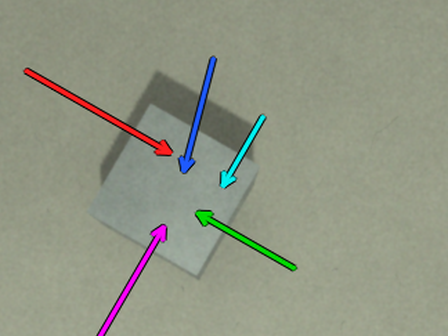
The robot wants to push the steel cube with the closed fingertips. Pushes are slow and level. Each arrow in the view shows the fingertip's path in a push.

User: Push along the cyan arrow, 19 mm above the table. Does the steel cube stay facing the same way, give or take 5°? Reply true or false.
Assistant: false
